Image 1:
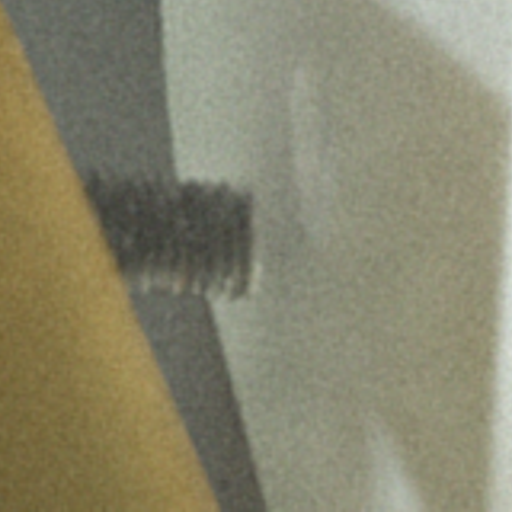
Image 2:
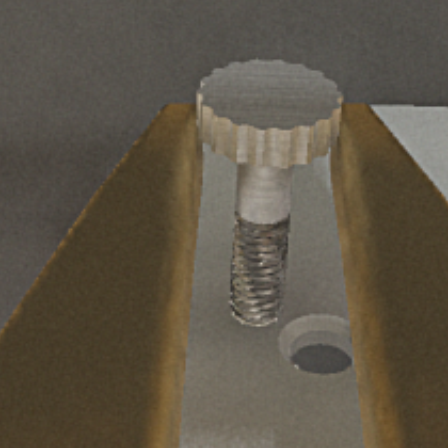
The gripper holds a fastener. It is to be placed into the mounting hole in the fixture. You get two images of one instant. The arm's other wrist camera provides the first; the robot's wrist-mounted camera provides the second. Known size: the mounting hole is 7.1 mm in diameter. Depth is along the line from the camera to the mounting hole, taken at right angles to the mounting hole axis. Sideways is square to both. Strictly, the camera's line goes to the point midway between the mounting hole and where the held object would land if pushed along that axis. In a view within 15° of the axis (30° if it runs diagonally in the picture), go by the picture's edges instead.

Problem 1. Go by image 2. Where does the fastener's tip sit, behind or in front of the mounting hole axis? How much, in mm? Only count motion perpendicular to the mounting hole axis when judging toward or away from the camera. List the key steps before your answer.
Image 2: tip at [256, 309], mounting hole at [322, 343]
Image 1: tip at [250, 242], mounting hole at [312, 140]
Let g be the gap along the axis, d the offset away from image 2's camera, and s the offset to the right in image 2
s ≈ -7.2 mm
In image 2 it looks 3.1 mm out along the axis: 0.76 g + 0.64 d + 0.02 s = 3.1
In image 1 it looks 3.6 mm out along the axis: 0.97 g + 0.2 d - 0.11 s = 3.6
Solving: g = 2.4 mm, d = 2.2 mm
Answer: Behind, 2.2 mm

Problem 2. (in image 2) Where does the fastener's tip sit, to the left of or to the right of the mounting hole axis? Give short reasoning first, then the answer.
Tip at [256, 309], mounting hole at [322, 343]
Gap along the axis ≈ 2.5 mm
Pushed straight in, it lands at [256, 328]
Its miss has a component of 66.1 px to the left
Scale that way ≈ 9.13 px/mm
Offset = 66.1 / 9.13 = 7.2 mm
Answer: Left

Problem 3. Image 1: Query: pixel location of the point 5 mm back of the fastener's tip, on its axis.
[162, 233]

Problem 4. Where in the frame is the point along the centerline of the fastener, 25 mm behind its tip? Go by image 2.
[268, 112]

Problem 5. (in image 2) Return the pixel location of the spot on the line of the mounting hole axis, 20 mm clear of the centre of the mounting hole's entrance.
[326, 185]

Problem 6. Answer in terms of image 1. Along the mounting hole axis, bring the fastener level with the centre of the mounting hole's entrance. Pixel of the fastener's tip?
[295, 245]

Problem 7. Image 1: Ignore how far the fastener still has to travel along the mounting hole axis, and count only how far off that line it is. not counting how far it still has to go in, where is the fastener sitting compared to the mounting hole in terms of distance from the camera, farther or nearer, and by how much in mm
farther, 5.5 mm

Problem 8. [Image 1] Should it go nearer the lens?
Yes
